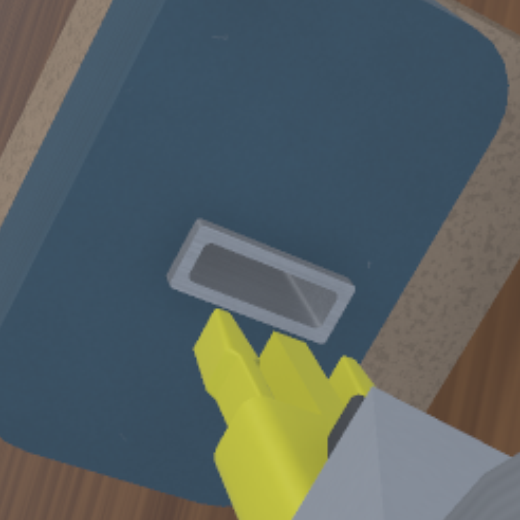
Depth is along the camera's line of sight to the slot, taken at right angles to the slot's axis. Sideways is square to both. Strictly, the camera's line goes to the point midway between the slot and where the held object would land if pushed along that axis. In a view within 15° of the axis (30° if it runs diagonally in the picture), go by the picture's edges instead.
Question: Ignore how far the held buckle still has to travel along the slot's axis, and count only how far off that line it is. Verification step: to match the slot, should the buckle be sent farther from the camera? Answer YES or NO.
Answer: YES
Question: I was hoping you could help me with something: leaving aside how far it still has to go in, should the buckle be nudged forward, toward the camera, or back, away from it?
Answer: back
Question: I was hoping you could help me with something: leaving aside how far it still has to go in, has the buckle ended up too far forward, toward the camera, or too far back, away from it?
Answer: forward
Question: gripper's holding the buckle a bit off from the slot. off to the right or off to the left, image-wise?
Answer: to the left
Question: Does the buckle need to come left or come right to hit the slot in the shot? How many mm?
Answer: Right, 2.7 mm
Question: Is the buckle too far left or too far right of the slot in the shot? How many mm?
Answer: Left, 2.7 mm
